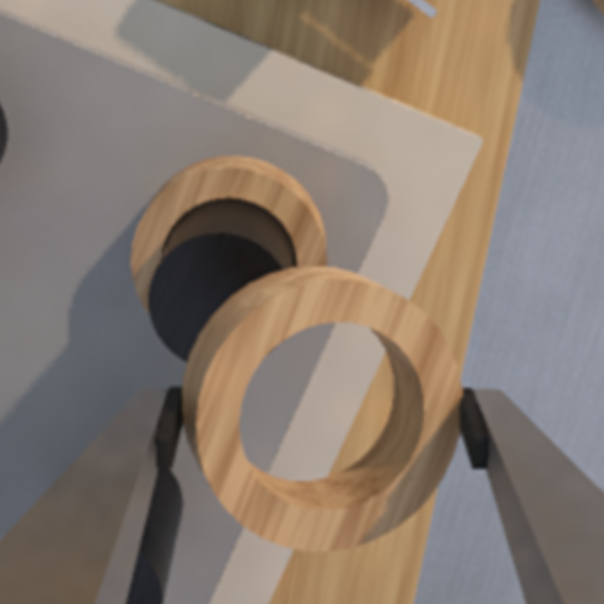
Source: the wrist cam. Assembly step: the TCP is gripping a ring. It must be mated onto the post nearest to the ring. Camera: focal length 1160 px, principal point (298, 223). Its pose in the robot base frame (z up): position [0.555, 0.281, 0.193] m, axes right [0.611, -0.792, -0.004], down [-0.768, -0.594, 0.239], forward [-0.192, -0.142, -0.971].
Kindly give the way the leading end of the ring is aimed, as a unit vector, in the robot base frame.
[-0.26, 0.14, -0.96]
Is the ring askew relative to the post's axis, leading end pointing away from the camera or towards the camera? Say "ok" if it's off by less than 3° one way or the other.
Away
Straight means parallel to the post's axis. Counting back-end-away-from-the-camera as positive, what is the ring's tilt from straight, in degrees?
-9 degrees
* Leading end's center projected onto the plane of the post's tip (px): (307, 323)
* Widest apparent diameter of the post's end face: 145 px
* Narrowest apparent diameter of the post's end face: 137 px
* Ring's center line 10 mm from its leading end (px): (330, 414)
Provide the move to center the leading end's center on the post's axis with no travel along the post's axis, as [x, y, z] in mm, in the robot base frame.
[-5.7, 12.9, 0.0]
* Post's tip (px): (220, 302)
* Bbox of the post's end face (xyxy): [148, 232, 292, 370]
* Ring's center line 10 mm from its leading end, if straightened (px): (309, 424)
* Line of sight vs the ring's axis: 21°
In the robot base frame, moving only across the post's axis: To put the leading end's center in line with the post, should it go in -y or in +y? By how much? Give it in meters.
0.0129 m +y
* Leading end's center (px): (308, 393)
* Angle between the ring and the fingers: 17°
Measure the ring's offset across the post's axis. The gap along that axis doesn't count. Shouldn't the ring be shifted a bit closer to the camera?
Yes
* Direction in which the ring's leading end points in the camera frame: [-0.26, -0.11, 0.96]
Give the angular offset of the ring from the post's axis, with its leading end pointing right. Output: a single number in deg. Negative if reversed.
-14
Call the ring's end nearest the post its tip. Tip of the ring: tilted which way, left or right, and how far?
14° to the left
